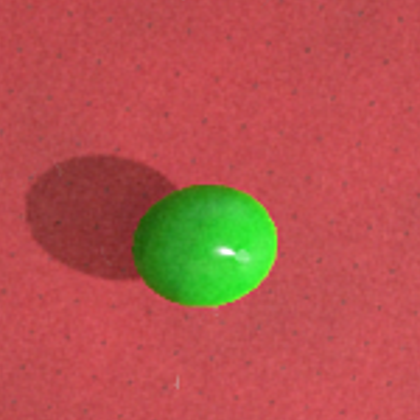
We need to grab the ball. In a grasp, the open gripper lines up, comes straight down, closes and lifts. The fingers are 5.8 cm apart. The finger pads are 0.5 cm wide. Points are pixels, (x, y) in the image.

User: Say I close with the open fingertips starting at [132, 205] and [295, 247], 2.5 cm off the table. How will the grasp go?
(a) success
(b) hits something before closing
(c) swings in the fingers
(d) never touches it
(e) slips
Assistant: a
